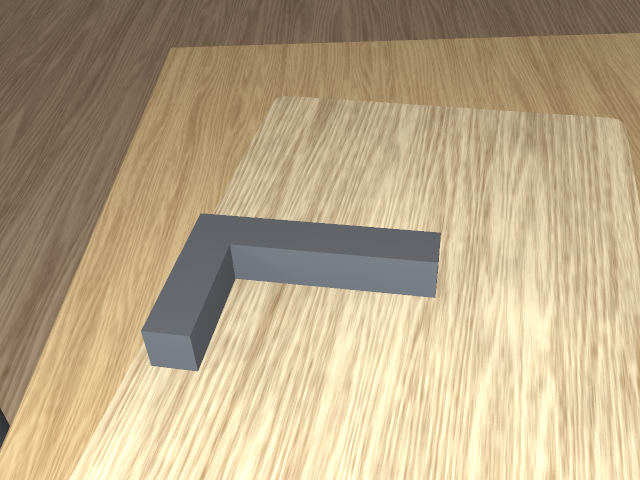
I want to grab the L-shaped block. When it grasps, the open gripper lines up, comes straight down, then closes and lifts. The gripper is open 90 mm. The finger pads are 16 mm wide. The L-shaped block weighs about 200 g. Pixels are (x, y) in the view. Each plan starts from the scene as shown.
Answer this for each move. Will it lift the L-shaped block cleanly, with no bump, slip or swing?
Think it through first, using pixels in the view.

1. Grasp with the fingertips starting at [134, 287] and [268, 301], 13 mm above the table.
Way in: clear.
The fingers overlap it by 18 mm from their tips.
Width at the pads: 29 mm
Once gripped, the pads press on it head-on.
Weight: about 200 g
Center of mass: [275, 269], 53 mm horizontally from the middle of where it's gripped
The pads can hold that.
Answer: Yes.

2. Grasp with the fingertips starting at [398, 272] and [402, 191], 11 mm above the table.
Way in: a finger hits the L-shaped block at [411, 250].
Answer: No.

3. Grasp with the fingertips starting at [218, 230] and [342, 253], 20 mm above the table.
Way in: a finger hits the L-shaped block at [346, 234].
Answer: No.

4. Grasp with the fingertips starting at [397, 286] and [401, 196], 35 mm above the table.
Way in: clear.
Between the pads: nothing. They close 5 mm short of it.
Answer: No.

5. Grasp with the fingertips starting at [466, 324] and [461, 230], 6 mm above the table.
Way in: clear.
Between the pads: nothing. They close 8 mm to the side of it.
Answer: No.
